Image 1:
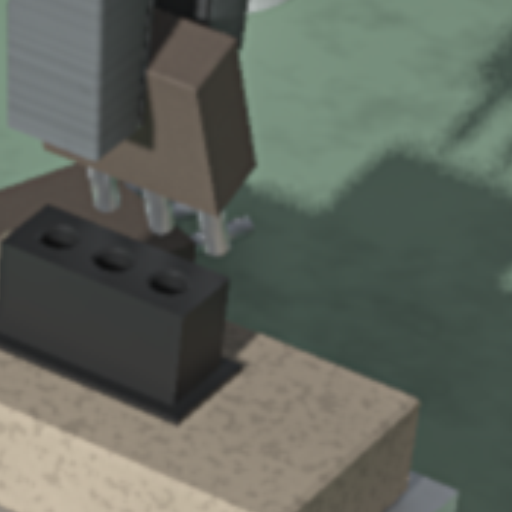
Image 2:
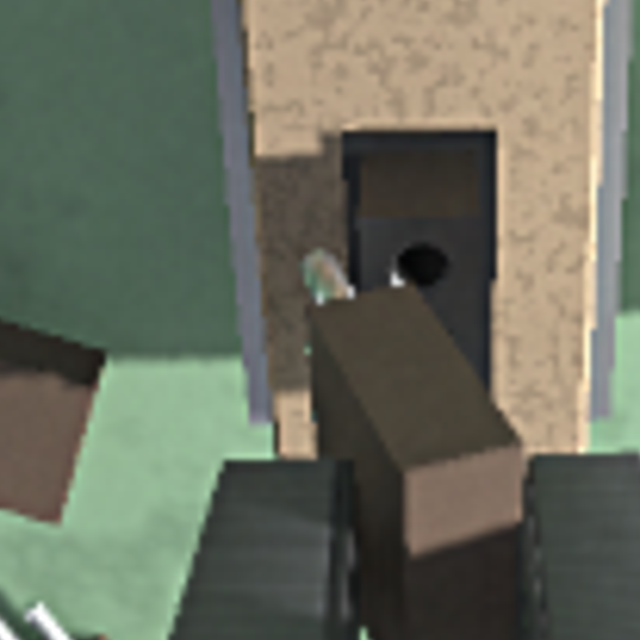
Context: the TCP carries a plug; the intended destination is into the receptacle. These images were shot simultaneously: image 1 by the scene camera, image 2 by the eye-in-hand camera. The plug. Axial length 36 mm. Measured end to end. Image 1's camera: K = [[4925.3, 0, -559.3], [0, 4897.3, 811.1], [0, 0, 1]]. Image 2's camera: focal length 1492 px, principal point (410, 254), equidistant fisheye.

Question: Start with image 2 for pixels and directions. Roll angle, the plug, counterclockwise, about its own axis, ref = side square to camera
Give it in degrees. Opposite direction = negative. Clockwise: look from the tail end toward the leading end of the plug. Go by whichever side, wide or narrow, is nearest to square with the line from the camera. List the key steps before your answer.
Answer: Across its leading end, its midline runs from (306, 345) to (336, 339)
Square to the camera, that would run from (307, 350) to (335, 335)
So it's rolled about 21° clockwise
Answer: -21
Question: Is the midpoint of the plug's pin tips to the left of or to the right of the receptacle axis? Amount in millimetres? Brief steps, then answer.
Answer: Leading end at (321, 342), receptacle at (422, 345)
Gap along the axis ≈ 0.8 mm
Pushed straight in, it lands at (321, 338)
Its miss has a component of 100.6 px left
Scale that way ≈ 10.9 px/mm
Offset = 100.6 / 10.9 = 9.2 mm
Answer: left, 9.2 mm
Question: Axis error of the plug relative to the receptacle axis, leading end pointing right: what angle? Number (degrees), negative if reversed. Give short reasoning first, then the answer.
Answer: Leading end at (321, 342)
30 mm back along its center line: (436, 545)
If it were straight, that would be at (300, 558)
The difference has a component of 135.3 px right
At about 13.32 px/mm, that's 135.3 / 13.32 = 10.2 mm
Its tail end leans asin(10.2 / 30) = 20° that way, so its leading end points left
Answer: -20
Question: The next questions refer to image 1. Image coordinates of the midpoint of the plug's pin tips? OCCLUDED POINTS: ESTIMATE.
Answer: (162, 223)
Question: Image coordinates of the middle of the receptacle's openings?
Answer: (114, 259)
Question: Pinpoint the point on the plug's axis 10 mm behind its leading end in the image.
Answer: (152, 171)
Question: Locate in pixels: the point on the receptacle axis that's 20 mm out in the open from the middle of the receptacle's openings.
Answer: (126, 121)
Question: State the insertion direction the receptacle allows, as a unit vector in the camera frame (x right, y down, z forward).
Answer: [0.01, 0.76, 0.65]
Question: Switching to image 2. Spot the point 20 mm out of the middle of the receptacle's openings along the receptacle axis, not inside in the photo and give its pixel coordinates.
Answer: (423, 479)
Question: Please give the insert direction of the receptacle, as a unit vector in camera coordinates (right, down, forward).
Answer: [0.00, -0.49, 0.87]
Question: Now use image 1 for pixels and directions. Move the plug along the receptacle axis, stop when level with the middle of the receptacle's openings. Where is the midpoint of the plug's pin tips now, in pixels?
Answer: (161, 229)
